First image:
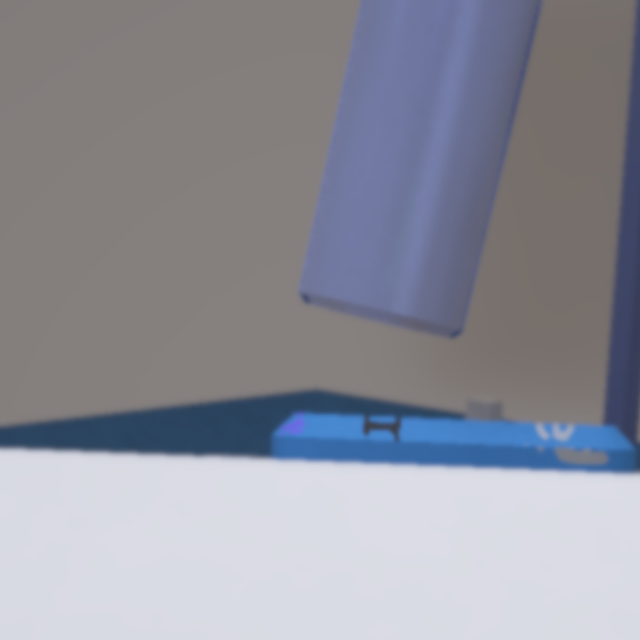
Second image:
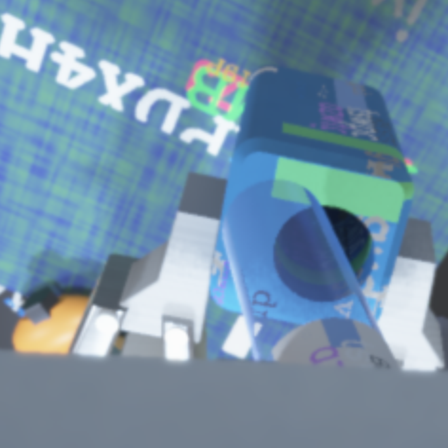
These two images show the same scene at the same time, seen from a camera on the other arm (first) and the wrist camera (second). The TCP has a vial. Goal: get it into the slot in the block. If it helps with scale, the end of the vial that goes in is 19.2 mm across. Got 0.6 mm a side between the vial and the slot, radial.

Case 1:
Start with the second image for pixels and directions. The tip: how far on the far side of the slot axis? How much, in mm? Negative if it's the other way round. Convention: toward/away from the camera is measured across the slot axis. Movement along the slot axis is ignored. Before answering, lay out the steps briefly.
The second image: tip at [273, 226], slot at [324, 254]
The first image: tip at [379, 320], slot at [479, 421]
Let g be the gap along the axis, d the offset away from the second image's camera, and s the offset to the right in the second image
s ≈ -9.7 mm
In the second image it looks -5.7 mm out along the axis: 0.35 g + 0.93 d + 0.07 s = -5.7
In the first image it looks 10.9 mm out along the axis: 1.0 g = 10.9
Solving: g = 10.9 mm, d = -9.5 mm
=> -9.5
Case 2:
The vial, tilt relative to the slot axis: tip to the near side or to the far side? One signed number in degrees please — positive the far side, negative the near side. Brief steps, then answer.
Tip at [273, 226]
30 mm back along its center line: [302, 304]
If it were straight, that would be at [269, 289]
The difference has a component of 16.6 px to the far side
At about 5.82 px/mm, that's 16.6 / 5.82 = 2.9 mm
Its back end leans asin(2.9 / 30) = 6° that way, so its tip points to the near side
=> -6
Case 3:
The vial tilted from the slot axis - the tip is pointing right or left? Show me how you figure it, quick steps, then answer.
Tip at [273, 226]
30 mm back along its center line: [302, 304]
If it were straight, that would be at [269, 289]
The difference has a component of 32.6 px right
At about 6.28 px/mm, that's 32.6 / 6.28 = 5.2 mm
Its back end leans asin(5.2 / 30) = 10° that way, so its tip points left
=> left
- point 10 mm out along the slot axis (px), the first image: [484, 327]
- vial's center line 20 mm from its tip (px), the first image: [419, 142]
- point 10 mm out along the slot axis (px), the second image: [325, 273]
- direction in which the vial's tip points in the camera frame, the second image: [-0.18, -0.57, 0.80]
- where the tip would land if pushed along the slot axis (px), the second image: [274, 208]
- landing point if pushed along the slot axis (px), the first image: [375, 416]
